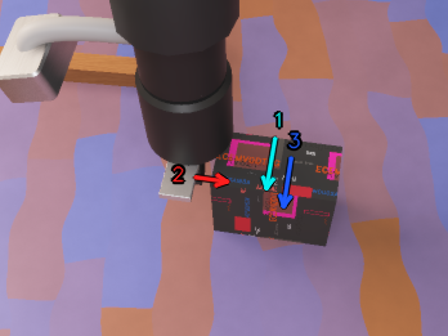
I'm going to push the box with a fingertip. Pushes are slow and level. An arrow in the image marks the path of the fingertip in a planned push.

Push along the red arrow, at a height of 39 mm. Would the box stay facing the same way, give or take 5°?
Yes.
